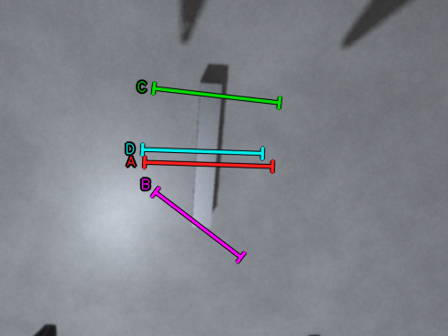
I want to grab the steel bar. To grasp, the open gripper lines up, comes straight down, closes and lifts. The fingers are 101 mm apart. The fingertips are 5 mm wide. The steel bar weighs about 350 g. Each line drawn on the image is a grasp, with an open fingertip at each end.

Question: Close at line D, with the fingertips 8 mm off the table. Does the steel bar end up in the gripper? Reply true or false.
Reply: true
